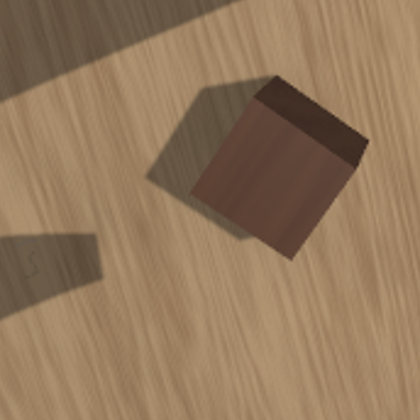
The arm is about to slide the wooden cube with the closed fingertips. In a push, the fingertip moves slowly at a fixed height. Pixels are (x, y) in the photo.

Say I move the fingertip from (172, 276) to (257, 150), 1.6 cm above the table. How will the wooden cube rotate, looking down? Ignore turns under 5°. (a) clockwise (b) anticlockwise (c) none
a
